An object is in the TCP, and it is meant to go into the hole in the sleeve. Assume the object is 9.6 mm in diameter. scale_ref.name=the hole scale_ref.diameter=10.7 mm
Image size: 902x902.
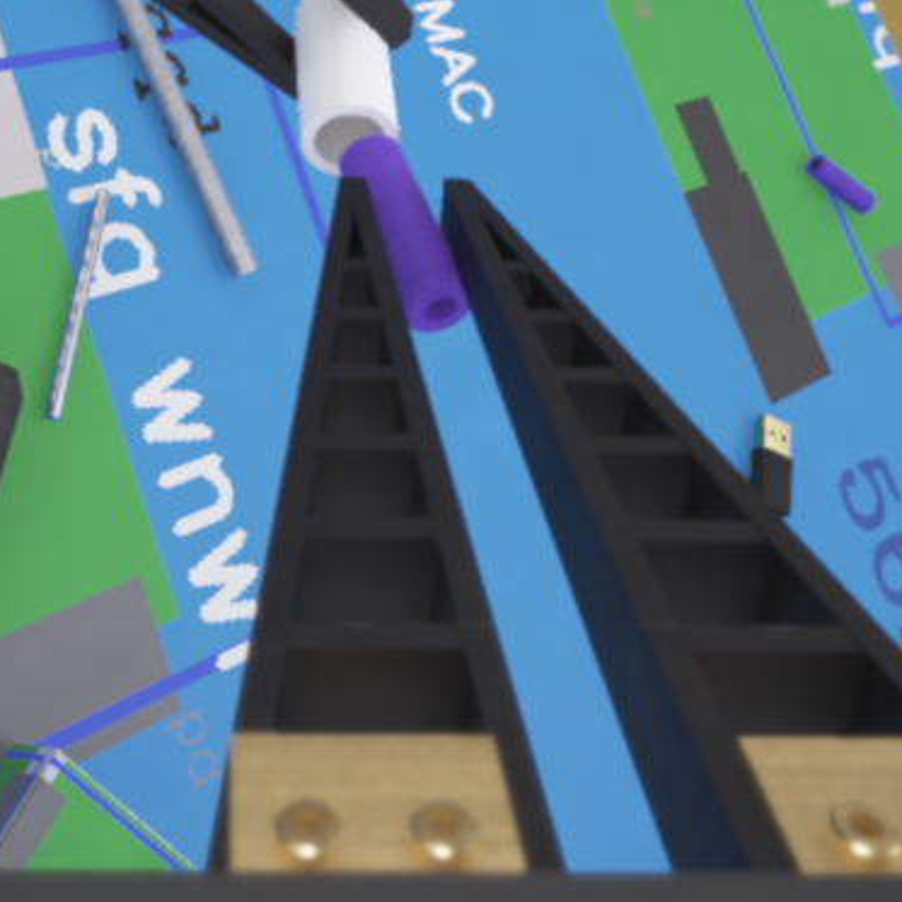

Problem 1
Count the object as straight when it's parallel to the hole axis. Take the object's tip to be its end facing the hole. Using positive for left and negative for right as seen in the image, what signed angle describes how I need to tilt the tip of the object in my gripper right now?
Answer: -14°
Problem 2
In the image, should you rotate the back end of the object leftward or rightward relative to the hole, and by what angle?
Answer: Leftward, 14°
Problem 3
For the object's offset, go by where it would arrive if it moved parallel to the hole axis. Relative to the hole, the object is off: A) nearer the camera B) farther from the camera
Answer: B
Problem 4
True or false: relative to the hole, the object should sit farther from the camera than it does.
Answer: False
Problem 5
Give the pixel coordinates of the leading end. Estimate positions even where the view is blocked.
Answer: (369, 158)
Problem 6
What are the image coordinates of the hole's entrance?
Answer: (349, 140)
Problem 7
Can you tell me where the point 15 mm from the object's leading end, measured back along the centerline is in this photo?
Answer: (403, 230)
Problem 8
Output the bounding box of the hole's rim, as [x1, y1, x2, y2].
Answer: [313, 114, 385, 166]
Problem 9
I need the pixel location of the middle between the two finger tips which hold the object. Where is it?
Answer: (402, 201)
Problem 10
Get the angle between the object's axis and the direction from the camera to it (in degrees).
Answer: 48
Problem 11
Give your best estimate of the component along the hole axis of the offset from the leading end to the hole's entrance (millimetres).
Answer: 2
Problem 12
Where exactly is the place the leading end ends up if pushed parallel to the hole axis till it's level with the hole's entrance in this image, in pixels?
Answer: (368, 150)
